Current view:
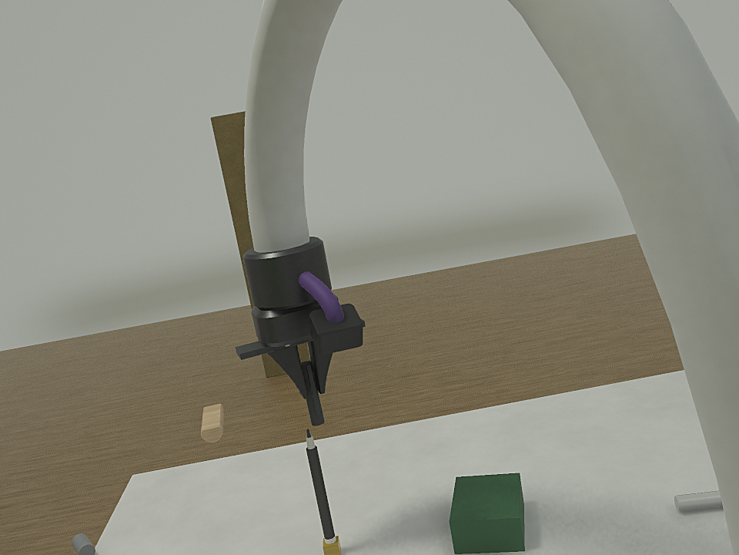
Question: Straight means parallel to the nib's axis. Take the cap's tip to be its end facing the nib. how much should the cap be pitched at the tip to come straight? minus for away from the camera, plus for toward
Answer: -6°
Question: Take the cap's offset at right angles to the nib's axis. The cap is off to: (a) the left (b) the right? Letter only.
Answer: b
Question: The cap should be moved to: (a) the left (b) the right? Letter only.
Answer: a
